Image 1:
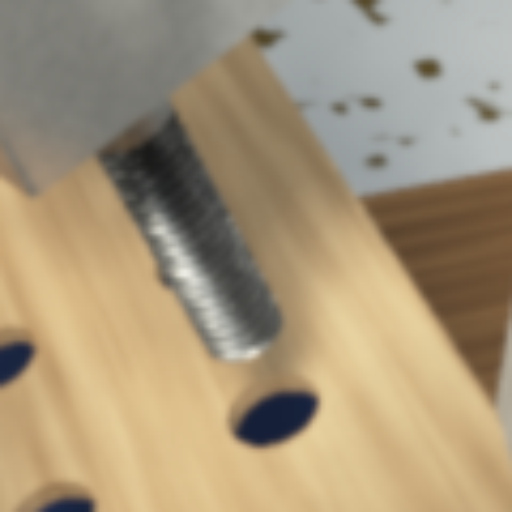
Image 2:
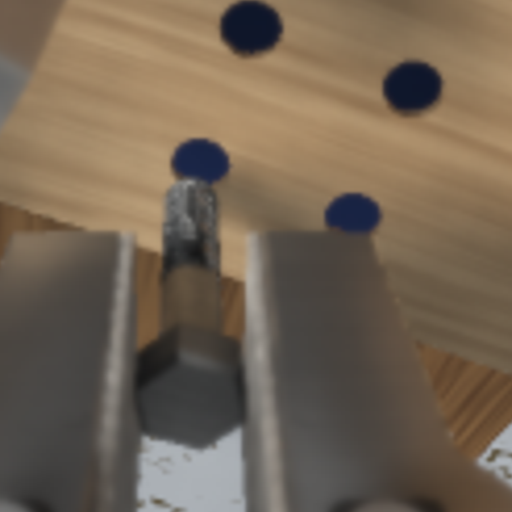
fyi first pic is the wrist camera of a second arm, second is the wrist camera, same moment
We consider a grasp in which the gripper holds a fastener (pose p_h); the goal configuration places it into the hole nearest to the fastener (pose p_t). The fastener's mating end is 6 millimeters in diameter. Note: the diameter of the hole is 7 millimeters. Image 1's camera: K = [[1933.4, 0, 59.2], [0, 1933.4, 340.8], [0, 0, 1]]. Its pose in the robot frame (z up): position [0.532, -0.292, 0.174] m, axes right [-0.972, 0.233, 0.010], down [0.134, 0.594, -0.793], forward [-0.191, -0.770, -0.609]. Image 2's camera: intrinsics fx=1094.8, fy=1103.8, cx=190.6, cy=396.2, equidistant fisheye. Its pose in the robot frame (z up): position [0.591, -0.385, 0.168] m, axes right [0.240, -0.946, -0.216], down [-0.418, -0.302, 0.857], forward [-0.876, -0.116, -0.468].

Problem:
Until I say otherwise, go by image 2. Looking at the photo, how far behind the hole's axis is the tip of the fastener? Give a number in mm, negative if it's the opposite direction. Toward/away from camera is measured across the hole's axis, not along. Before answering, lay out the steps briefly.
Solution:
Image 2: tip at (191, 200), hole at (200, 165)
Image 1: tip at (245, 334), hole at (272, 410)
Let g be the gap along the axis, d the offset away from image 2's camera, and s the offset to the right in image 2
s ≈ -0.2 mm
In image 2 it looks 4.0 mm out along the axis: 0.45 g + 0.89 d = 4.0
In image 1 it looks 5.5 mm out along the axis: 0.72 g + 0.1 d + 0.69 s = 5.5
Solving: g = 7.8 mm, d = 0.6 mm
Answer: +0.6

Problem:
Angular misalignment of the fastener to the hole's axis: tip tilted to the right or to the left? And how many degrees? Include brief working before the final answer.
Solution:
Tip at (191, 200)
30 mm back along its center line: (191, 358)
If it were straight, that would be at (157, 359)
The difference has a component of 32.9 px to the right
At about 11.33 px/mm, that's 32.9 / 11.33 = 2.9 mm
Its tail end leans asin(2.9 / 30) = 6° that way, so its tip points to the left
Answer: Left, 6°

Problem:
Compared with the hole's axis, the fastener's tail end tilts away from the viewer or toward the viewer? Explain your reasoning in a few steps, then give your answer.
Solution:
If it were straight, the fastener would be seen about 28° from end-on
It's seen about 27° from end-on
Its tail end leans 28 - 27 = 1° toward the viewer, so its tip points away from the viewer
Answer: Toward

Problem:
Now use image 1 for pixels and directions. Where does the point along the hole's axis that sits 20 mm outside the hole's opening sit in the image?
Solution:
(176, 211)

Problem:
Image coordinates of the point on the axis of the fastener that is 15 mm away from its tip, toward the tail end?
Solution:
(156, 170)

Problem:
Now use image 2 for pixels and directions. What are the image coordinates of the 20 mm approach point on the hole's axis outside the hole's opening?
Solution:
(182, 251)

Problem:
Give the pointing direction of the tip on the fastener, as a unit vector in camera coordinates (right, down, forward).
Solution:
[0.00, -0.61, 0.79]

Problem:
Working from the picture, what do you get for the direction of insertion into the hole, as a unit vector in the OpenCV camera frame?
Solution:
[0.10, -0.61, 0.78]

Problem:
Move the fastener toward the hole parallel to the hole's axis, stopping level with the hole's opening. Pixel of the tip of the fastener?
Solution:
(197, 169)

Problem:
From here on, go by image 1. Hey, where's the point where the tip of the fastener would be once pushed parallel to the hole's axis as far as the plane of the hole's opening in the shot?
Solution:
(281, 407)

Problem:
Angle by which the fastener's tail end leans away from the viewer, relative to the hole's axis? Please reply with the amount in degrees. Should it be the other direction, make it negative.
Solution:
+5

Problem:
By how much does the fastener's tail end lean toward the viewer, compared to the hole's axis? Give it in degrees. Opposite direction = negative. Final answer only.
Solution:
-5
